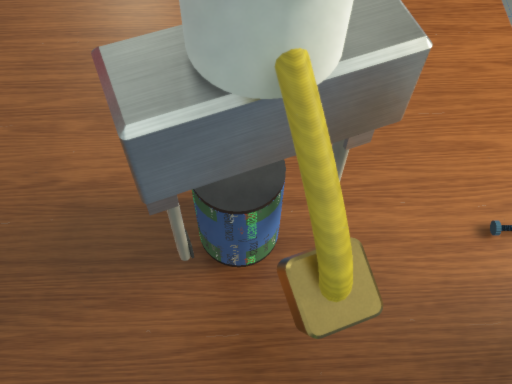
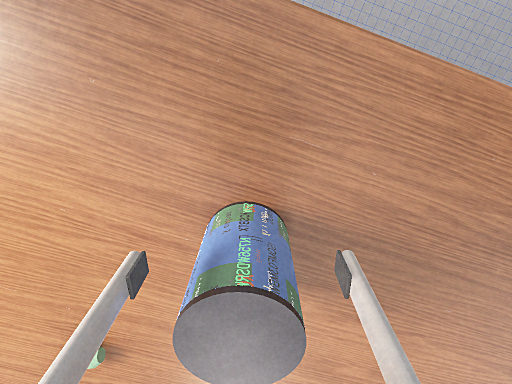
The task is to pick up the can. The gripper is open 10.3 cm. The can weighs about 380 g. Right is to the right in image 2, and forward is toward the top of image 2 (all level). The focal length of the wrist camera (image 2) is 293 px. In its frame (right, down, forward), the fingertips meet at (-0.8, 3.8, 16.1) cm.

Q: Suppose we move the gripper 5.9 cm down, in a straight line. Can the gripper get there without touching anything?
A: Yes

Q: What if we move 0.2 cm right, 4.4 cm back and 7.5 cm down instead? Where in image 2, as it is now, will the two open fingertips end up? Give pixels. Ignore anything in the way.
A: (188, 250) and (310, 250)

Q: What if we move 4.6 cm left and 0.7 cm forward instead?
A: (61, 249) and (250, 249)
